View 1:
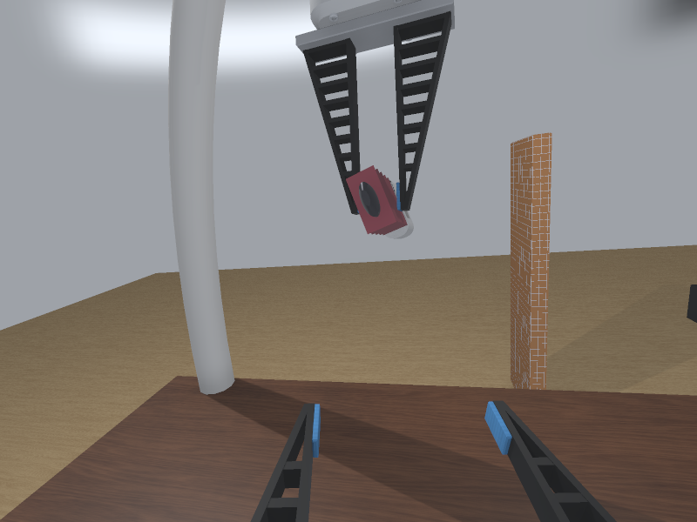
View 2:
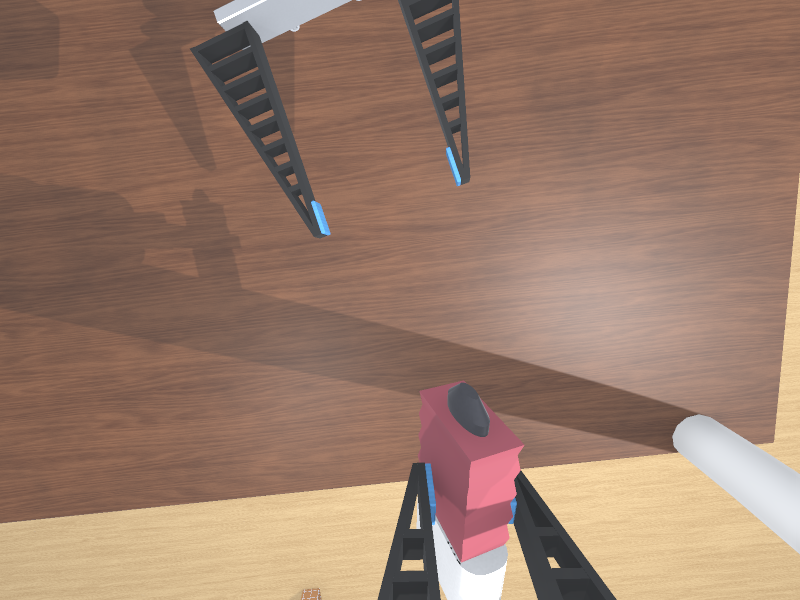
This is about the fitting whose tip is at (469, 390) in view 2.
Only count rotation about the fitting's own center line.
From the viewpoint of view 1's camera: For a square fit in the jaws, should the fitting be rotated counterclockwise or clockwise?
clockwise

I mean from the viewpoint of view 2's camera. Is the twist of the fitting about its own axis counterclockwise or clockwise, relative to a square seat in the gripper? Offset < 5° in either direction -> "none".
counterclockwise
